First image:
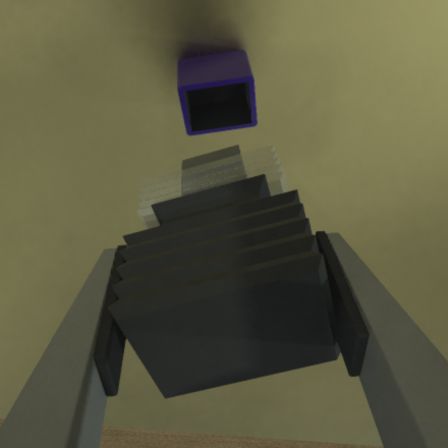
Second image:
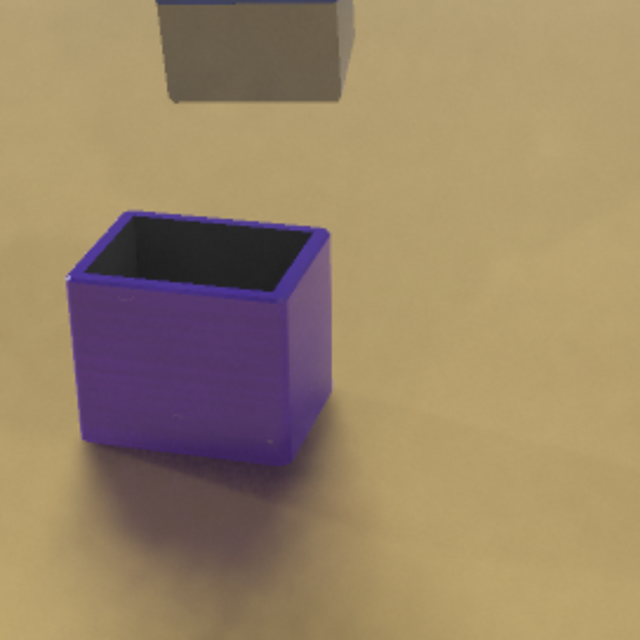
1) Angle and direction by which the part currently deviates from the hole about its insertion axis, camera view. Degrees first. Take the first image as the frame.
8° counterclockwise

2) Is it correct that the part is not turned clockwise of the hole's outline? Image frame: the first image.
Yes

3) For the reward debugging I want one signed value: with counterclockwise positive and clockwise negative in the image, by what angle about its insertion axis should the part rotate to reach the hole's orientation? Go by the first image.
-8°

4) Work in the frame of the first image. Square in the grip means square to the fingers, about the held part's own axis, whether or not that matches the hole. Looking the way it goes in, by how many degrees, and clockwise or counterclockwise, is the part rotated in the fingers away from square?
It's rotated 13° counterclockwise away from square.

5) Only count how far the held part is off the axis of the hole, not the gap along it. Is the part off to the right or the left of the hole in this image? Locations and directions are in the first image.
The left

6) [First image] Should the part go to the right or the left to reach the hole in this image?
The right

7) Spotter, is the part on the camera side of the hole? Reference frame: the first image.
No

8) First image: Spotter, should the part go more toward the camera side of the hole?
Yes

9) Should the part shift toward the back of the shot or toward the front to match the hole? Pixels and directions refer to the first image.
Toward the front

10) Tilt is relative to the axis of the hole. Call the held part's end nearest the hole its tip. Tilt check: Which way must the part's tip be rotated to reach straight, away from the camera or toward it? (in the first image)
The tip must be rotated 9° toward the camera.
